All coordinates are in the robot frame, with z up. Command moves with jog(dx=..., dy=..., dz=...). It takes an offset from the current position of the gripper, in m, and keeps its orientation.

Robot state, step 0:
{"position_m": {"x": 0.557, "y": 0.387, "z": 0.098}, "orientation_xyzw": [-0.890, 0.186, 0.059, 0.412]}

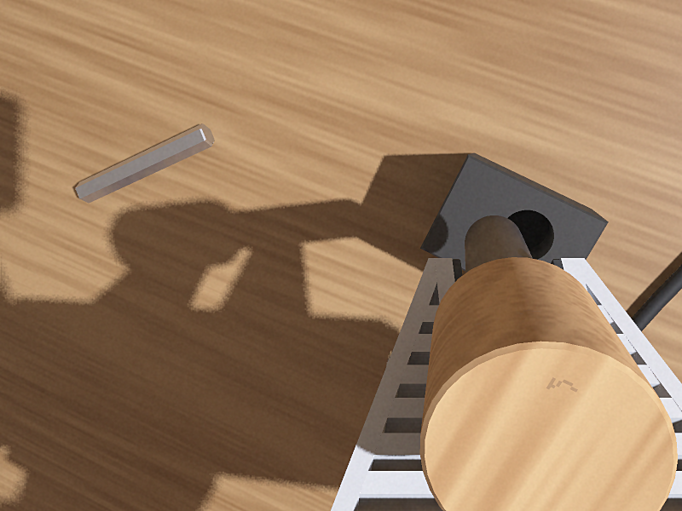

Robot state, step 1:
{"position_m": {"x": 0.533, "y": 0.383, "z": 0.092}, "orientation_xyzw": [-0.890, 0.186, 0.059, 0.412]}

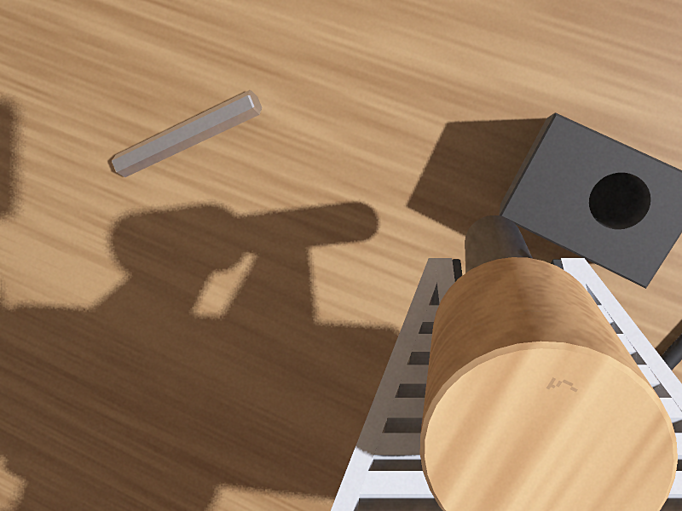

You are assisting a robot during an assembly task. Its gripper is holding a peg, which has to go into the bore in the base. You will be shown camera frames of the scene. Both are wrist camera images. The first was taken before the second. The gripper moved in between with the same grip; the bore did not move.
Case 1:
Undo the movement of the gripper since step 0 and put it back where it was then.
jog(dx=0.024, dy=0.004, dz=0.006)
